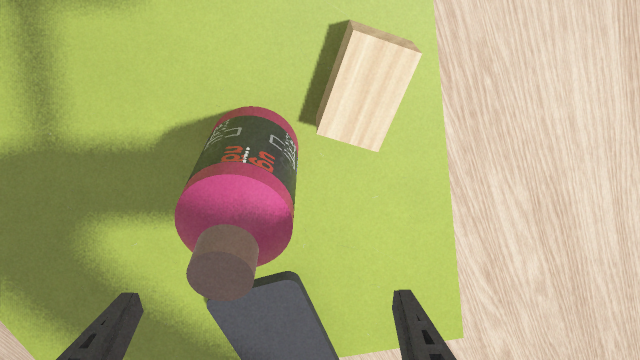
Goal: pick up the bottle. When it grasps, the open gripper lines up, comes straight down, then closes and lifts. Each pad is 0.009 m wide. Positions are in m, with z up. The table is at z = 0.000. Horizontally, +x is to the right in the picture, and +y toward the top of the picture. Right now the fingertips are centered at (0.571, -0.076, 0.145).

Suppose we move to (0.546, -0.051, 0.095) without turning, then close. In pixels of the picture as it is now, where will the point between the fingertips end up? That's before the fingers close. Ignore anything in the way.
(216, 166)

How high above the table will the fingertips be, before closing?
0.095 m

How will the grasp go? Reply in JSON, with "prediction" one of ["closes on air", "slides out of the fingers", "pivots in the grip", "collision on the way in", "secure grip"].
{"prediction": "closes on air"}

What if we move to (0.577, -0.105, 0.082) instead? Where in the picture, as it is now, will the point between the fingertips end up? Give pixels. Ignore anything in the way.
(295, 247)
